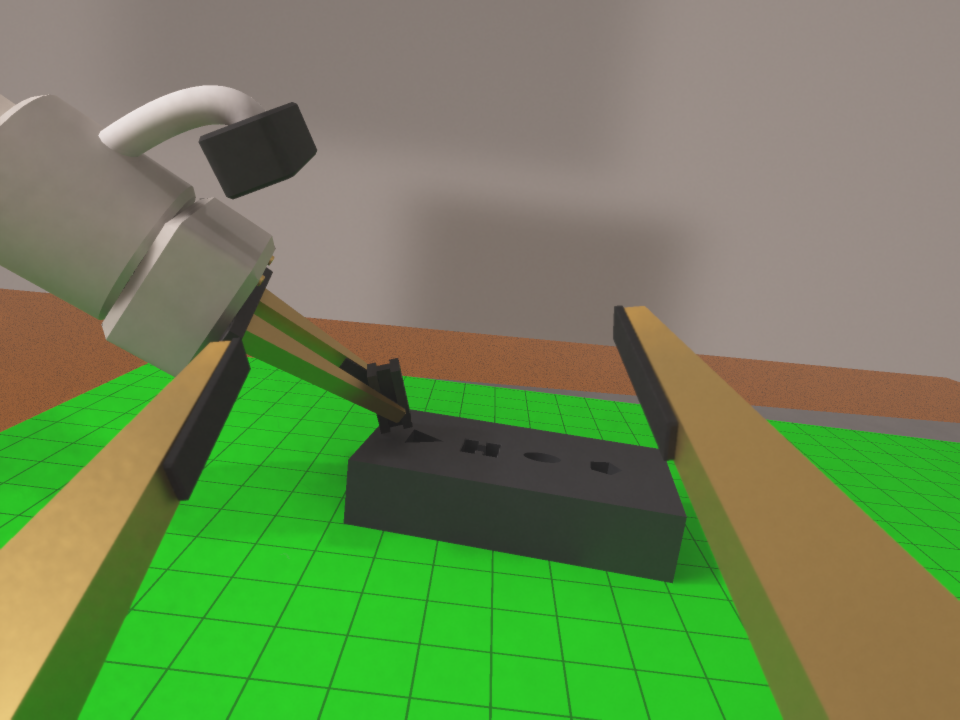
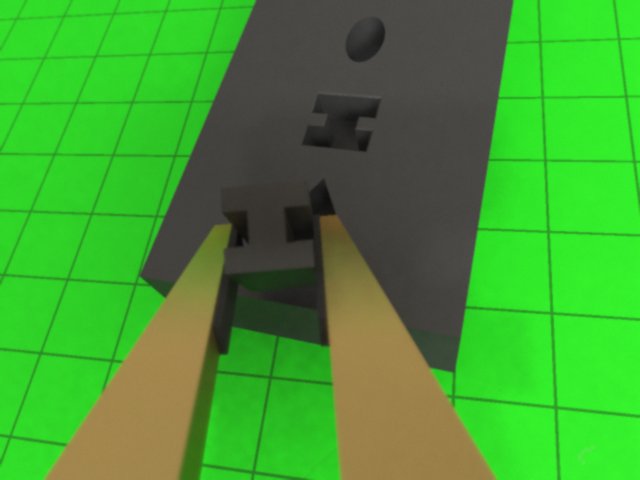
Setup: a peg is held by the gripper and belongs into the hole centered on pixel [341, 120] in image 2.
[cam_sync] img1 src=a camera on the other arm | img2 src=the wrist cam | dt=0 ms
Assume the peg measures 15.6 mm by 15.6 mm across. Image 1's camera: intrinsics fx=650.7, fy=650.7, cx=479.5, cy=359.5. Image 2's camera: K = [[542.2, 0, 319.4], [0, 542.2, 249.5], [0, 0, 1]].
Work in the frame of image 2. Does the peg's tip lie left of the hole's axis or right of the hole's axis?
left
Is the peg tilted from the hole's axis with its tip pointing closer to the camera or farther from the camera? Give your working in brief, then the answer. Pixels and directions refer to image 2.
If it were straight, the peg would be seen about 29° from end-on
It's seen about 11° from end-on
Its back end leans 29 - 11 = 18° closer to the camera, so its tip points farther from the camera
=> farther
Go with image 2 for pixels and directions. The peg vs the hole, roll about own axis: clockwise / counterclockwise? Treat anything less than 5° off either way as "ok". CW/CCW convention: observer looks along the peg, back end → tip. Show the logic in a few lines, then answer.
Across its tip, its midline runs from (249,258) to (316,253)
Matched to the hole, that would run from (250,248) to (315,263)
So it's rolled about 18° counterclockwise
=> counterclockwise
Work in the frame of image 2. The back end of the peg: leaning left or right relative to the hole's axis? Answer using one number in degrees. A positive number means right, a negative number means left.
4
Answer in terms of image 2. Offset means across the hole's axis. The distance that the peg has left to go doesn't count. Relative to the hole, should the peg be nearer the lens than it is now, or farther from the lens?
Farther
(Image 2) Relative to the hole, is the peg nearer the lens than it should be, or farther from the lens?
Nearer
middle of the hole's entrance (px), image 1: (480,447)
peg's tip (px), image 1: (396,422)
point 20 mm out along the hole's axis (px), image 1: (485,408)
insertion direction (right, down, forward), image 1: [-0.12, 0.96, 0.24]
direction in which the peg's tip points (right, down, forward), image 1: [0.15, 0.90, 0.41]
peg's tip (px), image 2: (282,255)
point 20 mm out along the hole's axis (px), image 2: (329,65)
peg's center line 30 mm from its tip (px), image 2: (267,227)
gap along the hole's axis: 4.5 mm
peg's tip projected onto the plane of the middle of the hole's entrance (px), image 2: (287,264)
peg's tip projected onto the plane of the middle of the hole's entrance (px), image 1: (395,431)
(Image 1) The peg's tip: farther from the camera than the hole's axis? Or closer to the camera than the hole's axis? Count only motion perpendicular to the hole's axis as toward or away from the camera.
farther
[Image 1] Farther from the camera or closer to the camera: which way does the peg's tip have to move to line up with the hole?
closer
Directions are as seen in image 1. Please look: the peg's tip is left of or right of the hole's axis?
left
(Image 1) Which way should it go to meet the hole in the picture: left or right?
Right
